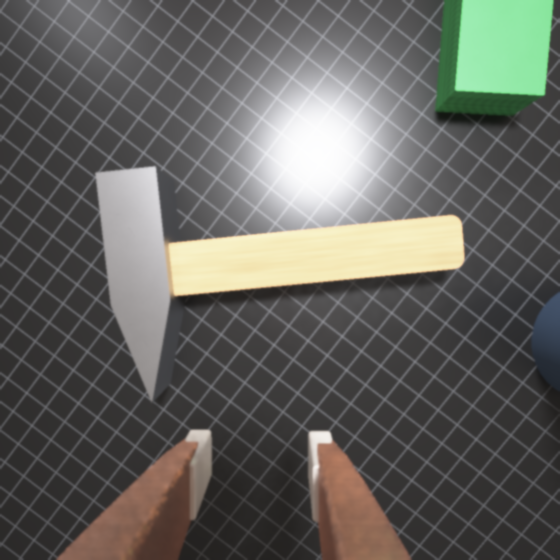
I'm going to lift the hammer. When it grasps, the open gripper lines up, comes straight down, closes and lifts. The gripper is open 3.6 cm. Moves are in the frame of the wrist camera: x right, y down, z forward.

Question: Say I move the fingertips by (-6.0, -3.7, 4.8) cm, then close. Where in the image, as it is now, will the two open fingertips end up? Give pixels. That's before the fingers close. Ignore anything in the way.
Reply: (108, 334) and (180, 335)

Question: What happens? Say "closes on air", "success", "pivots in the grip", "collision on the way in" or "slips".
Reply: closes on air

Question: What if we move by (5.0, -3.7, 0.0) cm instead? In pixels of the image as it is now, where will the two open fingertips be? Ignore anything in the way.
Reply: (345, 353) and (442, 353)

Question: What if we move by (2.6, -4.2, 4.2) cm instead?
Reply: (281, 326) and (356, 326)

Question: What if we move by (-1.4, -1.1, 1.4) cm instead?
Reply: (184, 409) and (271, 410)

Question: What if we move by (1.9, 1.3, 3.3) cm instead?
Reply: (266, 448) and (344, 449)

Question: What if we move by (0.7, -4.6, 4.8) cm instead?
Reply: (242, 317) and (314, 317)

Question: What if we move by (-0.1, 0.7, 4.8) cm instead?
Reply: (227, 422) and (299, 423)

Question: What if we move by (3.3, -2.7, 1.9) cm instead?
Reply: (298, 368) and (383, 369)

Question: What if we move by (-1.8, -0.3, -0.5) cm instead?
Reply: (158, 450) and (259, 451)
